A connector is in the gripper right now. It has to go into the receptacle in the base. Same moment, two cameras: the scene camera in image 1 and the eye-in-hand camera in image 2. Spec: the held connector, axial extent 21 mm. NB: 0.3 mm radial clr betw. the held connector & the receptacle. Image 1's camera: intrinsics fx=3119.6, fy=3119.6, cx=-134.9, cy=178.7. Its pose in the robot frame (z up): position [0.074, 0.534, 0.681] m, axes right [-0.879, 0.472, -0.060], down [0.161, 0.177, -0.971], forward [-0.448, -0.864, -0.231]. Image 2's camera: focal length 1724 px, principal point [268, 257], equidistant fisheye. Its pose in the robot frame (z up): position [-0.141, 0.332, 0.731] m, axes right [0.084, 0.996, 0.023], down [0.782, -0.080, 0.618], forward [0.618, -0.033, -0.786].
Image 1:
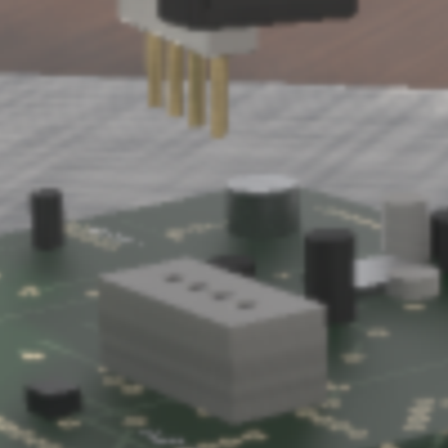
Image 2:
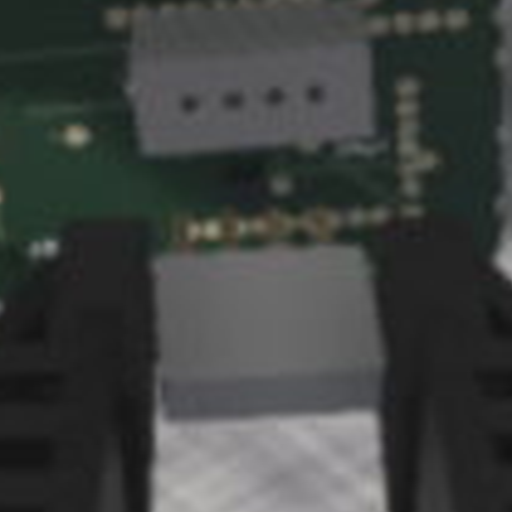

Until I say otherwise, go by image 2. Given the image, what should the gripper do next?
Swing the connector's back end 4° left, pivoting on its tip. Roll it 5° counterclockwise, as seen from its back end. Move the connector 0.5 mm right and 1.2 mm to the near side. Then push it straight in.
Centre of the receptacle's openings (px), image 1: [208, 290]
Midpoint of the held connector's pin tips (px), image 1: [186, 120]
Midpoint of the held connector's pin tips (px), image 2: [250, 215]
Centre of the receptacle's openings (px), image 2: [253, 100]
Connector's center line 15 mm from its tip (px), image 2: [266, 342]
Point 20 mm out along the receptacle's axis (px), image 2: [257, 247]
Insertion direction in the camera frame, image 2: [-0.02, -0.62, 0.79]
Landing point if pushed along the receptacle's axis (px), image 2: [247, 112]
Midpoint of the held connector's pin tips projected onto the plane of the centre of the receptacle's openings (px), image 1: [192, 291]
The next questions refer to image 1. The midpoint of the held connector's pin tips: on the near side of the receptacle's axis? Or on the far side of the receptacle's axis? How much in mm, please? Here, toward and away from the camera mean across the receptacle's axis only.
0.1 mm to the near side
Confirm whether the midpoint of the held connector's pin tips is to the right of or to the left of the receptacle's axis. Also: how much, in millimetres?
1.3 mm left
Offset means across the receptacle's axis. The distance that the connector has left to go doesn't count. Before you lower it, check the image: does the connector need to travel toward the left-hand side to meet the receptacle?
No
